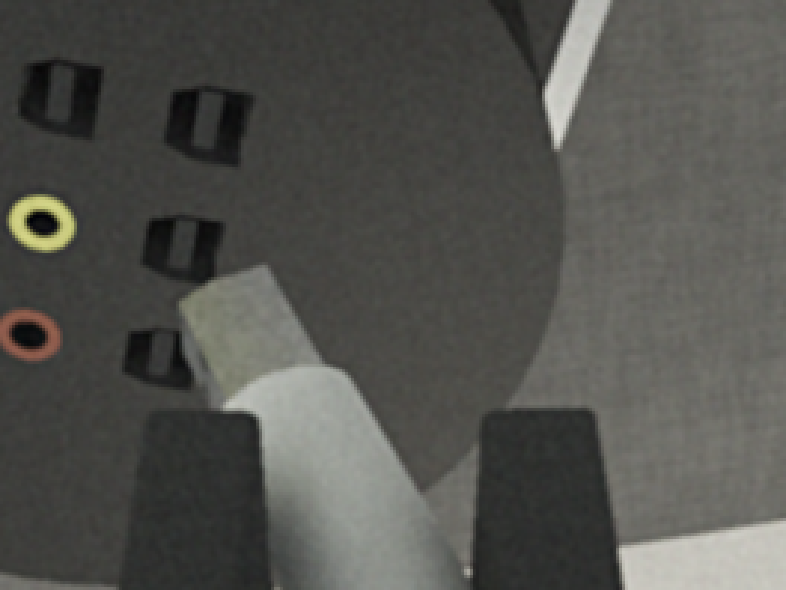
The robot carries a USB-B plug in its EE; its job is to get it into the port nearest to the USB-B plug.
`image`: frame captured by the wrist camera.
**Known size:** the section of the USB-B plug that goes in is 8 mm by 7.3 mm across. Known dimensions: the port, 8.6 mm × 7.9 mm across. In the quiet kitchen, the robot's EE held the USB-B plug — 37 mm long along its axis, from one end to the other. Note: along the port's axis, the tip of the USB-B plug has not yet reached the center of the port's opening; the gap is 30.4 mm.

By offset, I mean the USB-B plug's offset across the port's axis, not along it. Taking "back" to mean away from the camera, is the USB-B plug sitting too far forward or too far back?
too far forward
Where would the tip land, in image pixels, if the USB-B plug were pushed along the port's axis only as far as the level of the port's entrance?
(241, 109)
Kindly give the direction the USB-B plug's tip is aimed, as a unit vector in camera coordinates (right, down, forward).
[-0.43, -0.60, 0.68]
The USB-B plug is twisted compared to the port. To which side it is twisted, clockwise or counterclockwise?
Counterclockwise
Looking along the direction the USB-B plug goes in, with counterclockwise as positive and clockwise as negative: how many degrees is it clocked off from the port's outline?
14°
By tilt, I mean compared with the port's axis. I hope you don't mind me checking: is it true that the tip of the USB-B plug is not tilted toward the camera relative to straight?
No
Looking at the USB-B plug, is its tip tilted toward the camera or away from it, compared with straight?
toward
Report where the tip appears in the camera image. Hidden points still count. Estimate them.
(222, 311)
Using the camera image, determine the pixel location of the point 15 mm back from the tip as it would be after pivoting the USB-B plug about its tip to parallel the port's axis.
(211, 445)
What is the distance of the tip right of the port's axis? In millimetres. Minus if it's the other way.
3.1
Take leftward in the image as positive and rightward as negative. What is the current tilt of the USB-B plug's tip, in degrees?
25°
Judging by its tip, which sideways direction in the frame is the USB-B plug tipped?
Left
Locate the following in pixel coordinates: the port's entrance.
(207, 125)
